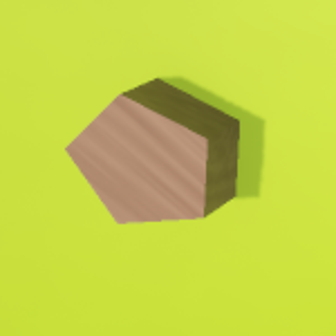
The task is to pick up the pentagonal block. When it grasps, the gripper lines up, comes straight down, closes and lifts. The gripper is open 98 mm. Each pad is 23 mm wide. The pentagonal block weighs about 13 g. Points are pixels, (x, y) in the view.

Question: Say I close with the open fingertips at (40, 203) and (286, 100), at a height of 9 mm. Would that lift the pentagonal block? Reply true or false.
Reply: true
